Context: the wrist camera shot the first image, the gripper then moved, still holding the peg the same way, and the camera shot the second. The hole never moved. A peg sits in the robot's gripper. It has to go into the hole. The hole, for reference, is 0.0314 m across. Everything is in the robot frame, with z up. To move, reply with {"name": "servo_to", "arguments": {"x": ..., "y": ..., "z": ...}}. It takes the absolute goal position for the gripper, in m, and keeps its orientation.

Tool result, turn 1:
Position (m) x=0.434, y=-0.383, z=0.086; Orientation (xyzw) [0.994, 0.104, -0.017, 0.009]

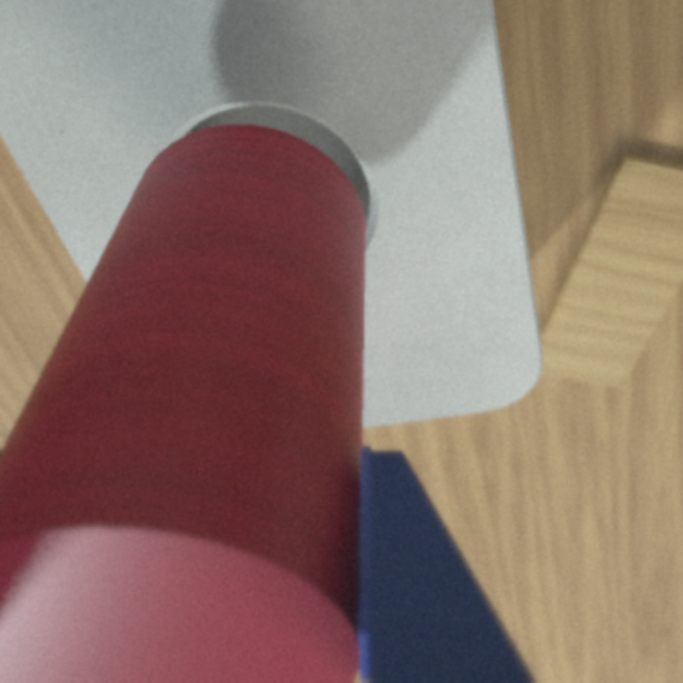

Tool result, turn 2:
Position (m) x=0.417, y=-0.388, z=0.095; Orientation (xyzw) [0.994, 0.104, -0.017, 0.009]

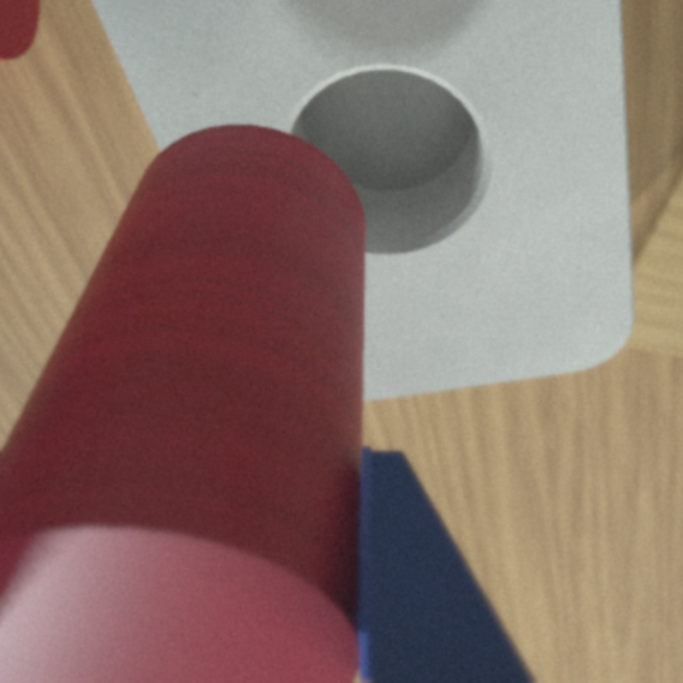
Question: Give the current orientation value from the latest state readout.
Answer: [0.994, 0.104, -0.017, 0.009]
